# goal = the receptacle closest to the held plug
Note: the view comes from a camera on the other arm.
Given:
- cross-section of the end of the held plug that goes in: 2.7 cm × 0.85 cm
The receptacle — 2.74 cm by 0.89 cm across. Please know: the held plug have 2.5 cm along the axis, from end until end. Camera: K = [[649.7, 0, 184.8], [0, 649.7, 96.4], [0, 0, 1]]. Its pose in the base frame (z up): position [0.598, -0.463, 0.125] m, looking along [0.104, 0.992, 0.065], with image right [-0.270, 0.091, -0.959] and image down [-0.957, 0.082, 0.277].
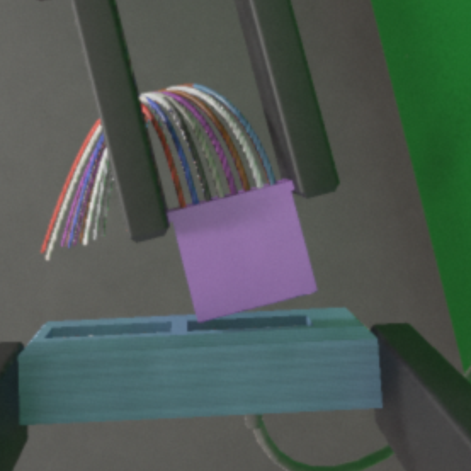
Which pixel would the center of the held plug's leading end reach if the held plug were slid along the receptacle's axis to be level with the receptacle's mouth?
[256, 321]
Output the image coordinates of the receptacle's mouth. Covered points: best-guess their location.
[248, 322]
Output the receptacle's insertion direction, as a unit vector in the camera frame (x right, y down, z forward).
[0.05, 1.00, -0.09]
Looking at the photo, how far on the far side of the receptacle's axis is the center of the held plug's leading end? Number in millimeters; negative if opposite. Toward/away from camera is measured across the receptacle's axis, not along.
1
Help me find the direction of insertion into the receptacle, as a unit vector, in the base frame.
[-0.97, 0.00, 0.22]
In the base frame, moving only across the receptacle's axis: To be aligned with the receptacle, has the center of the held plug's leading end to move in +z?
Yes
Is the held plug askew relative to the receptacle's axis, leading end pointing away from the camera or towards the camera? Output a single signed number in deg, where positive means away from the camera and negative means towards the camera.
1
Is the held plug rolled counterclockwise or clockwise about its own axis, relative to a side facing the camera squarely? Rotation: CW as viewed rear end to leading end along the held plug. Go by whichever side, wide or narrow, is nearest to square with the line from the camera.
Counterclockwise
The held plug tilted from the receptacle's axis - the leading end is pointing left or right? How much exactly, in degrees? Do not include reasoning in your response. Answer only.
Right, 11°
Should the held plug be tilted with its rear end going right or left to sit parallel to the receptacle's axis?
Right
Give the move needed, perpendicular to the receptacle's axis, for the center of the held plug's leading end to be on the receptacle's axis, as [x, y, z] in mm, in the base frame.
[0.4, -1.5, 1.8]
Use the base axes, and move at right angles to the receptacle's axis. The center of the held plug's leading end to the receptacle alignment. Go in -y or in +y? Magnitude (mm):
-y, 1 mm
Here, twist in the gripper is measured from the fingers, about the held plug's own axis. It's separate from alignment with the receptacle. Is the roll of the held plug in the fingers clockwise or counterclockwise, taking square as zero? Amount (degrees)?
0°
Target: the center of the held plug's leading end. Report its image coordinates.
[255, 303]
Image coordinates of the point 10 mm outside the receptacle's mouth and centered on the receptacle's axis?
[245, 277]
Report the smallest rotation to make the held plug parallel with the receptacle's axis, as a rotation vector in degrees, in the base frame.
[0, 11, 1]
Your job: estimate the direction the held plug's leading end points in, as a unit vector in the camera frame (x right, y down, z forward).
[0.25, 0.97, -0.08]
